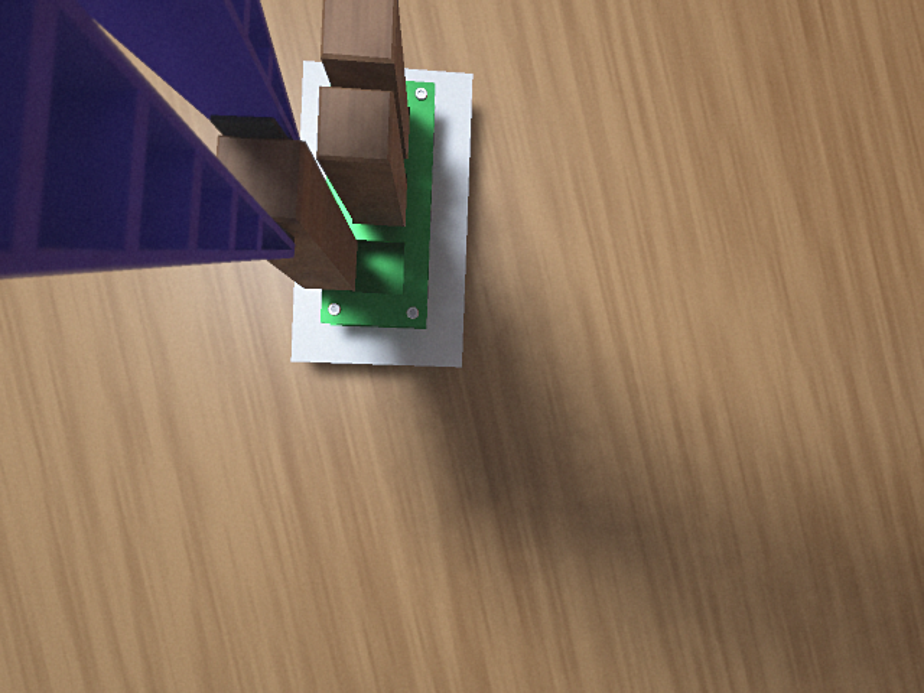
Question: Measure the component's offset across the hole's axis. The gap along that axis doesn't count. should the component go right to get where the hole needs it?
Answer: yes

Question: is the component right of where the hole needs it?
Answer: no

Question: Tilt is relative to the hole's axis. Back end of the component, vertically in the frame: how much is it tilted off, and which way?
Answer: 4°, up
